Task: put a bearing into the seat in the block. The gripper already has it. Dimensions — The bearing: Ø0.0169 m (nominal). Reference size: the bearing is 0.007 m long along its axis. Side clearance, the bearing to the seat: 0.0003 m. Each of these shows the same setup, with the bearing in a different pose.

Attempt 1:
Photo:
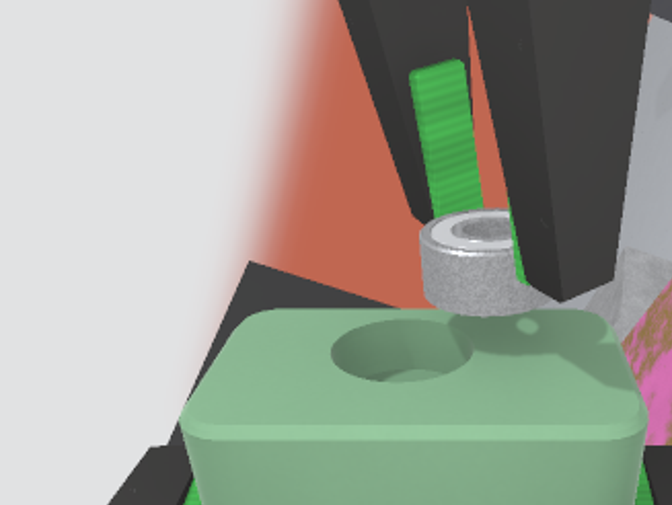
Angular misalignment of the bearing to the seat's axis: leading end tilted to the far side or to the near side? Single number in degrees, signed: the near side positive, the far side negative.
-1
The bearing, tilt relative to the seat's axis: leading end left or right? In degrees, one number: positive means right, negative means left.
3
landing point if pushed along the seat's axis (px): (490,327)
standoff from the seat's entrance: 5.4 mm

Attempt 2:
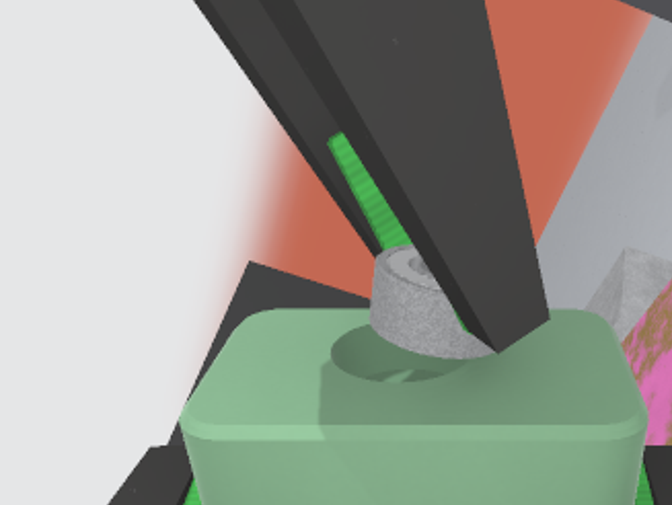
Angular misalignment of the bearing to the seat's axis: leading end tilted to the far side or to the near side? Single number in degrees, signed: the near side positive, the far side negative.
0
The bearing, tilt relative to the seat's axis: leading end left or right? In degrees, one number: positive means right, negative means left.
-10
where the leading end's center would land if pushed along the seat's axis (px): (438,341)
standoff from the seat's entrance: 1.9 mm

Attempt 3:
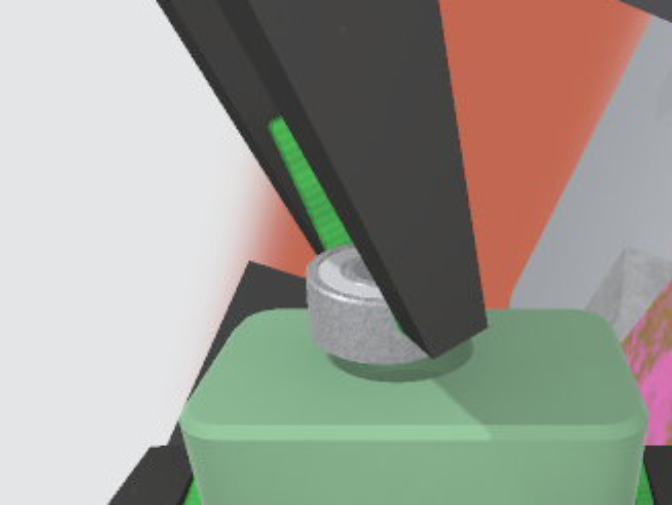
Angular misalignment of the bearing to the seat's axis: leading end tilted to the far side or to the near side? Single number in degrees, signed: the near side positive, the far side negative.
-4
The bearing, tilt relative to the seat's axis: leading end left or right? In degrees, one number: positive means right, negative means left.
-4
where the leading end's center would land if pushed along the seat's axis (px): (382,346)
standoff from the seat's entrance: 2.5 mm

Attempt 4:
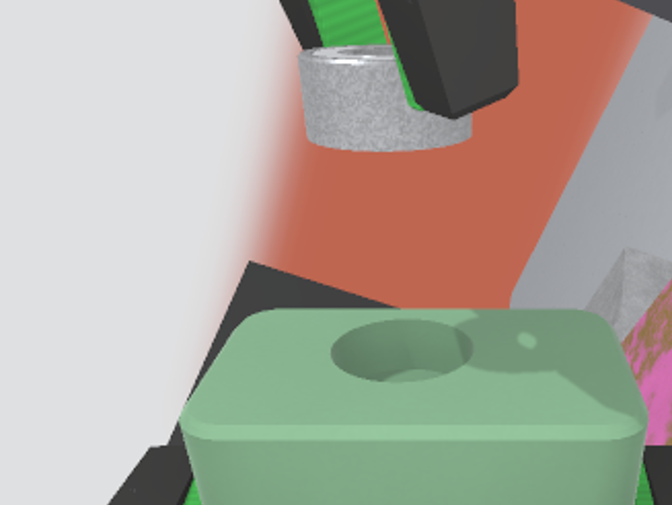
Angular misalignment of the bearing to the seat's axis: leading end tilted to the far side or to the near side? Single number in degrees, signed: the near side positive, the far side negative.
0
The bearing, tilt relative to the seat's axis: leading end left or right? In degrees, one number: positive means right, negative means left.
0
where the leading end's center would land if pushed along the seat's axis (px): (402,348)
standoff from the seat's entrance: 24.3 mm

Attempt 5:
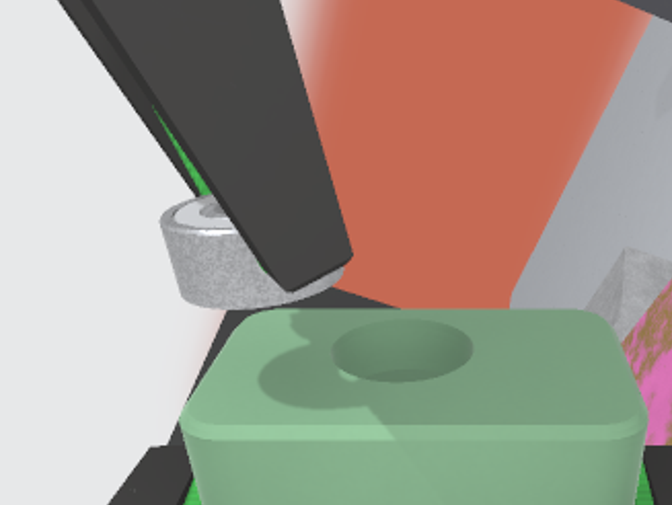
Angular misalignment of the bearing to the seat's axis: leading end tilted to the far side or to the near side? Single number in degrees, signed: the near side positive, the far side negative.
1
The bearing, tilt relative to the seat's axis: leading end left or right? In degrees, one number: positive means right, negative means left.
3
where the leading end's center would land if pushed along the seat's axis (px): (280,375)
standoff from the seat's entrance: 11.5 mm

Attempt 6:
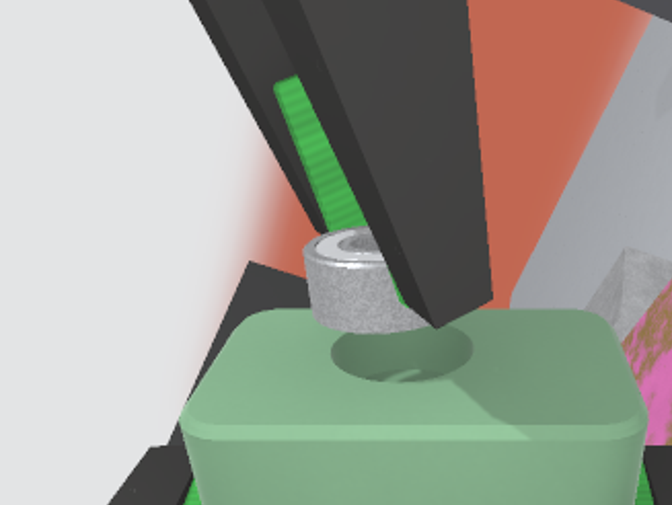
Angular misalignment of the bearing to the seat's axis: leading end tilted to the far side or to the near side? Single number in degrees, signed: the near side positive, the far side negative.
3
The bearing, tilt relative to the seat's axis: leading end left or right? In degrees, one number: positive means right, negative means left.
1
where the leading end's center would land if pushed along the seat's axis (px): (388,351)
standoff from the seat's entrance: 5.8 mm

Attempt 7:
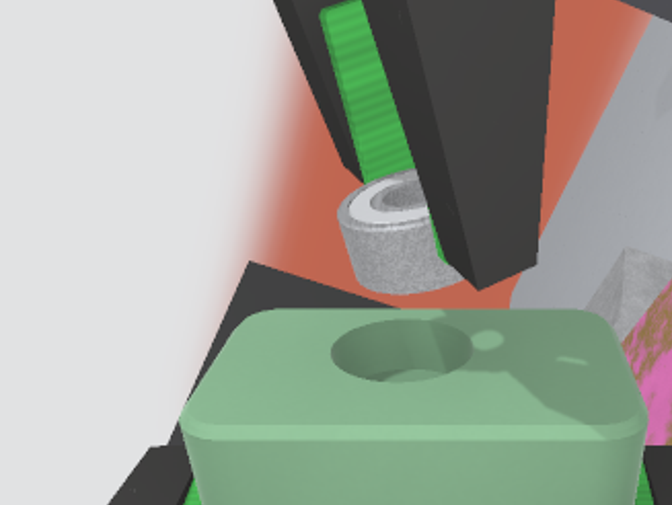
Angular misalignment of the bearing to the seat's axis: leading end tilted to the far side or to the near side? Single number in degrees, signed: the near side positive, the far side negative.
-6
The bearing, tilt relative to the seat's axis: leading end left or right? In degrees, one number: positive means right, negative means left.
11
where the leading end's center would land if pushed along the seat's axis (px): (428,342)
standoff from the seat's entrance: 10.8 mm

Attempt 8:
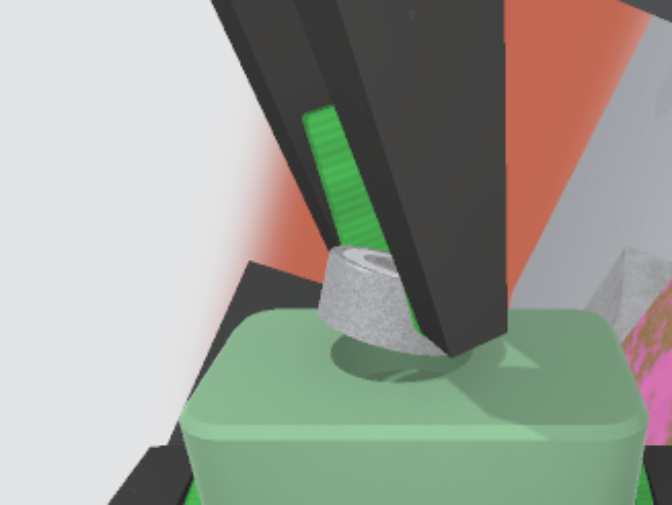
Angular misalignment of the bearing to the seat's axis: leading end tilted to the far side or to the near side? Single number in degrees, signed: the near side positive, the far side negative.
9
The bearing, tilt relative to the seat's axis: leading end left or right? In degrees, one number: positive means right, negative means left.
-17
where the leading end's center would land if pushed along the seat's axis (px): (389,351)
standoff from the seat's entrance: 3.0 mm
